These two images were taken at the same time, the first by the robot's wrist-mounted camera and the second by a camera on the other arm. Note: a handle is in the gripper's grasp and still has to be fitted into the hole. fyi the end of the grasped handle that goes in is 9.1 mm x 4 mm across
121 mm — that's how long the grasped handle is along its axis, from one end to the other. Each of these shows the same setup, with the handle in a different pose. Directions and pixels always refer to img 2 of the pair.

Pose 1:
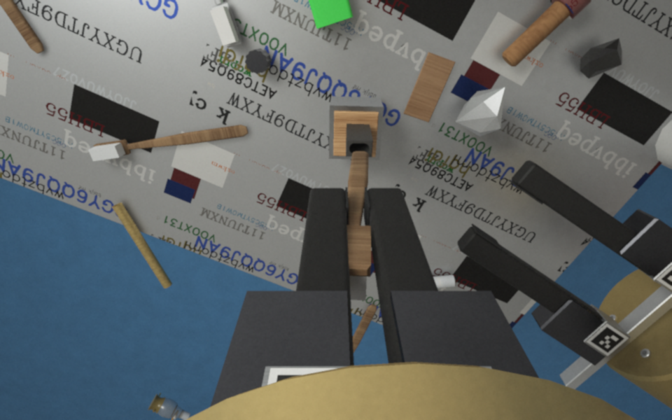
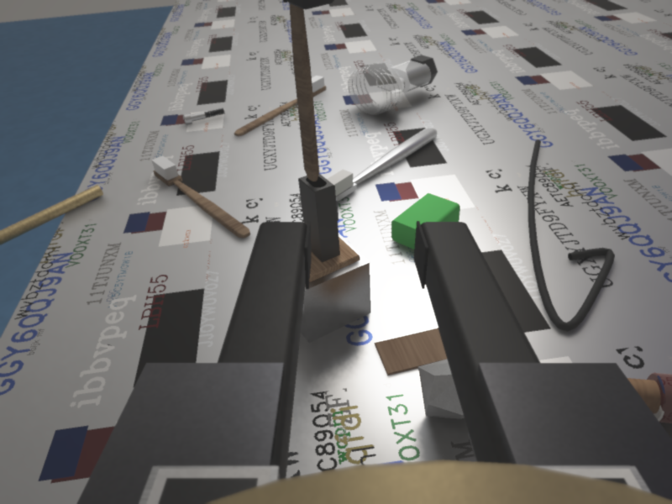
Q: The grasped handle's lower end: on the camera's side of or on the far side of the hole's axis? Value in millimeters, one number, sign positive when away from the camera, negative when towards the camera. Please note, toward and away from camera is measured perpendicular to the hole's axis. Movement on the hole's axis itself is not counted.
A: -1.5

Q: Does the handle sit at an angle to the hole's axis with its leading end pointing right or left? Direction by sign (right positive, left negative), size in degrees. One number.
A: -1
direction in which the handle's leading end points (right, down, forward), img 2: [0.06, 0.83, 0.56]

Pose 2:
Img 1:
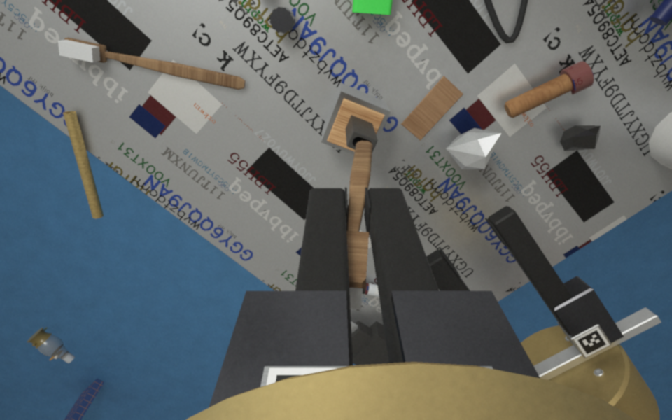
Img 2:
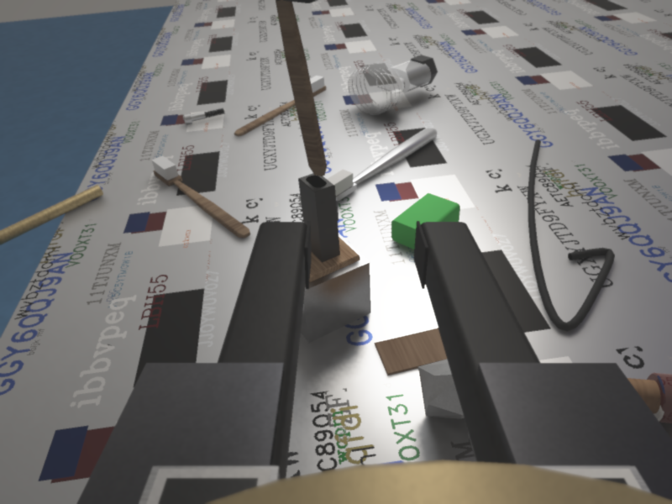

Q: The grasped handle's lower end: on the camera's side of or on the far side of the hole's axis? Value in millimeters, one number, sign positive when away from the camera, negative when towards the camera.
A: 0.3

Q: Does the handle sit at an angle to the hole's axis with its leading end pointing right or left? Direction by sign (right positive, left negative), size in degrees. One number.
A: 6
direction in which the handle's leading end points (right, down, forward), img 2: [0.17, 0.81, 0.57]

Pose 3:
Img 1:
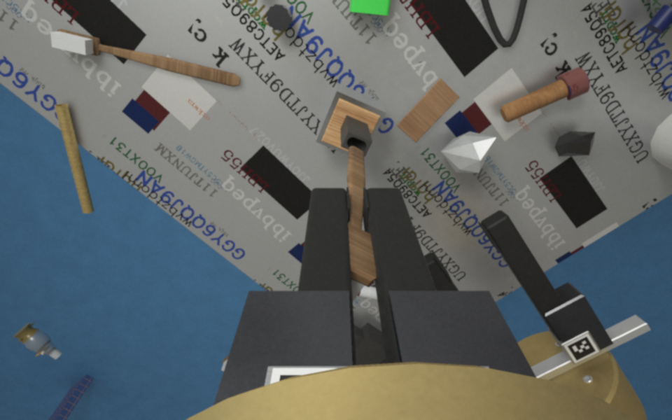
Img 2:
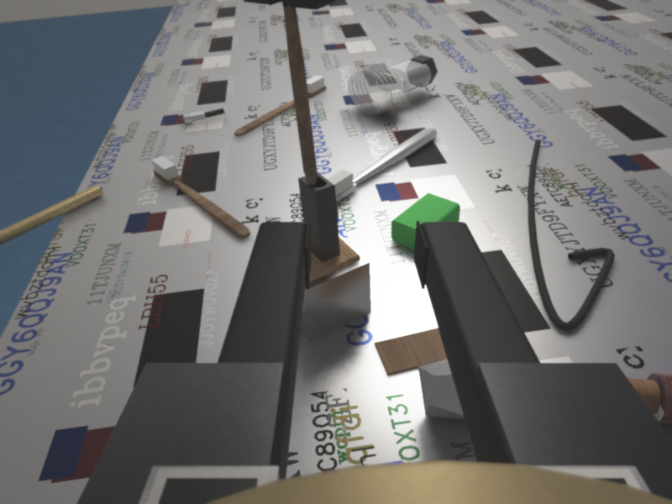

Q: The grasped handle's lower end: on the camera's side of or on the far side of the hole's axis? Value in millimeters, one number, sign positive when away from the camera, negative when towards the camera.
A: -1.9

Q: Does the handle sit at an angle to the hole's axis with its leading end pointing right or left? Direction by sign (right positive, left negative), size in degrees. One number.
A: 1
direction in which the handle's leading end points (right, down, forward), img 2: [0.09, 0.82, 0.57]

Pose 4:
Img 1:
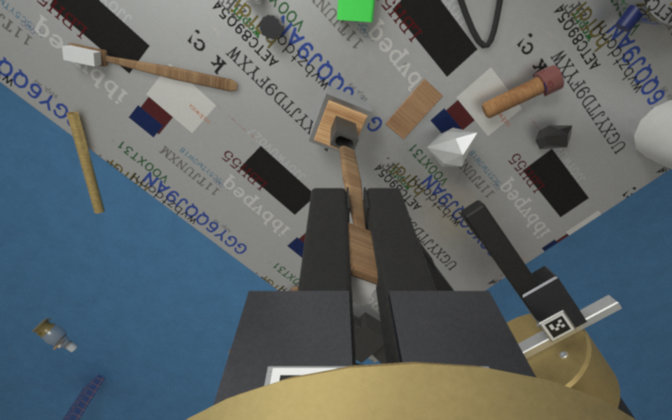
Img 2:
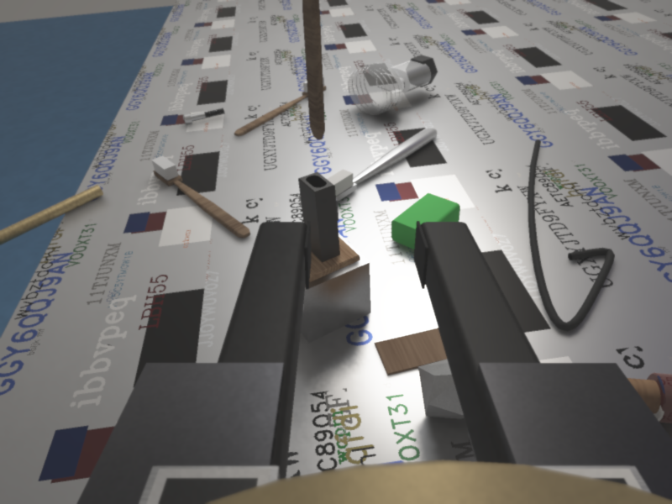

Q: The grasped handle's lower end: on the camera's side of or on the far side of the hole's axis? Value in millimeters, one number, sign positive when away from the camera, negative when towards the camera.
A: 1.2

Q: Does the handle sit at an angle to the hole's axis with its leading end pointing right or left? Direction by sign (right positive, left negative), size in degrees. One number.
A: -2
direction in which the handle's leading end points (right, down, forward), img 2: [0.03, 0.80, 0.61]
